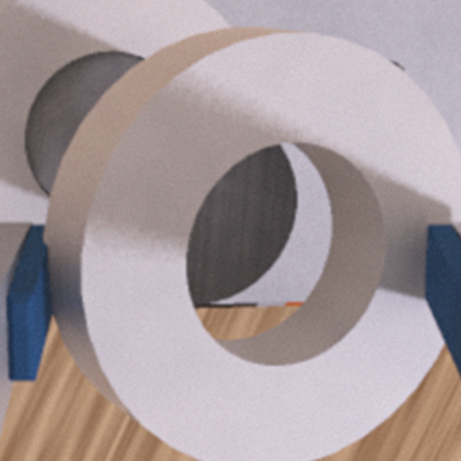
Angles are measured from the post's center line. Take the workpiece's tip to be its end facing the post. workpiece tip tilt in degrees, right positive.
-6.4

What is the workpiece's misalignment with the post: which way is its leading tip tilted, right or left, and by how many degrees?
Left, 6.4 degrees

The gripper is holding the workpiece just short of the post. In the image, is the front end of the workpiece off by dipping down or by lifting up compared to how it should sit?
down

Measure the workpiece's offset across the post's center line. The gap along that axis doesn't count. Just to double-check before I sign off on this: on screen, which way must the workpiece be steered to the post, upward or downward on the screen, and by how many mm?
Upward, 1.1 mm

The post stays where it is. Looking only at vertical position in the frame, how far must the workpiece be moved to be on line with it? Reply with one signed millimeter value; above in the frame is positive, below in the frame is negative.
+1.1 mm

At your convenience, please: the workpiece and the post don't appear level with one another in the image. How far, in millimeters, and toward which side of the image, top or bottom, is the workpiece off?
Toward the bottom, 1.1 mm

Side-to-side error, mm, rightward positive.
1.3 mm
